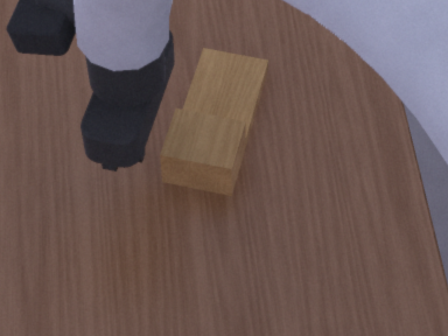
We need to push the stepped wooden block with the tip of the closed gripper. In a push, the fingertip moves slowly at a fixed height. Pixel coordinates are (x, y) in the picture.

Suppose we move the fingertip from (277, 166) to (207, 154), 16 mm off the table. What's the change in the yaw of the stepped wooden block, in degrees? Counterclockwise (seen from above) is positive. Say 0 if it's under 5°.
-20
